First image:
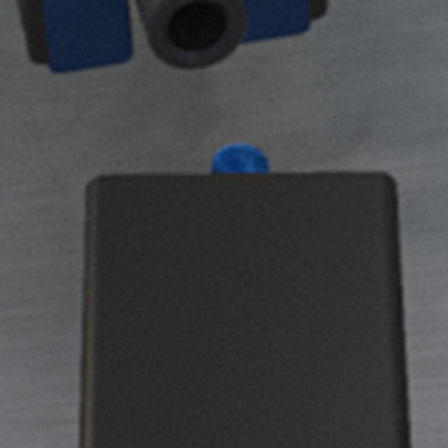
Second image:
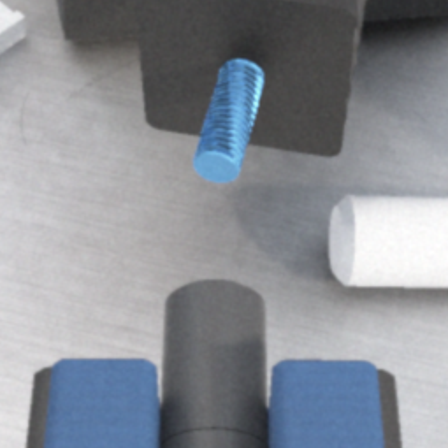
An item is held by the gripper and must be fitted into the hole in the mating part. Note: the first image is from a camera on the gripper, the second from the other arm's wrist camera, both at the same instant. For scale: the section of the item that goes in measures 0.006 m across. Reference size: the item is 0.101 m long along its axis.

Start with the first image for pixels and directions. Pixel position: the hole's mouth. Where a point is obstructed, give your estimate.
(198, 30)
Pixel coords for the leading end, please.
(240, 164)
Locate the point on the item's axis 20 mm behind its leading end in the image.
(242, 311)
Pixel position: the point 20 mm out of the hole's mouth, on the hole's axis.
(239, 150)
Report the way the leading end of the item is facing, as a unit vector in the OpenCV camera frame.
[0.00, -0.79, 0.61]
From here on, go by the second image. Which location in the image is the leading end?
(215, 168)
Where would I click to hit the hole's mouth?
(214, 304)
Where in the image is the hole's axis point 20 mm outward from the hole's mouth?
(215, 161)
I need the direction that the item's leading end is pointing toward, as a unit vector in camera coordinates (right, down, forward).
[-0.22, 0.76, -0.62]
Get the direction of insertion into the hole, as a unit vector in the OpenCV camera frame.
[-0.01, 0.79, -0.62]
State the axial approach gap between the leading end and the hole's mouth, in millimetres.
20.3
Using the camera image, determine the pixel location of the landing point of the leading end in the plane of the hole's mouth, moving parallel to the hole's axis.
(214, 312)
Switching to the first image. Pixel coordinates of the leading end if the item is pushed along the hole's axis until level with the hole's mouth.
(198, 42)
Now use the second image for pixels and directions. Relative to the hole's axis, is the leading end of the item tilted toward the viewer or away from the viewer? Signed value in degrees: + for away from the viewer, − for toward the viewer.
-1
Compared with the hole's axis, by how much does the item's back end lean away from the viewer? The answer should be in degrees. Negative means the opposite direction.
1
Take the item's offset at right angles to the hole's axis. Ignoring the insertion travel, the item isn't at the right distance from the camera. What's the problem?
It's too far from the camera.
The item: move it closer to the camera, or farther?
Closer
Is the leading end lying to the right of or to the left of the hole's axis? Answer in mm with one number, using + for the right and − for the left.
0.0
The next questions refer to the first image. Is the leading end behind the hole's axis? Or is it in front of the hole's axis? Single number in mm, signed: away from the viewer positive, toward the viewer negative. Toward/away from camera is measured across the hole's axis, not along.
1.6
